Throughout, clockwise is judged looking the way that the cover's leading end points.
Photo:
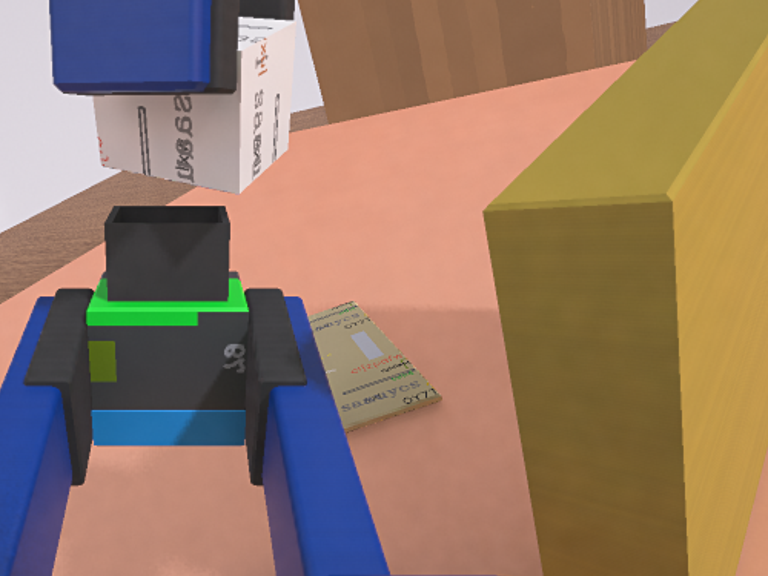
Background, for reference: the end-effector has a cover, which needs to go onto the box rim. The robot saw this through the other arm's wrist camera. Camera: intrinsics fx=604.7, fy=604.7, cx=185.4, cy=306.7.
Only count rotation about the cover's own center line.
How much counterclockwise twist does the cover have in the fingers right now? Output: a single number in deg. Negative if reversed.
-6.6
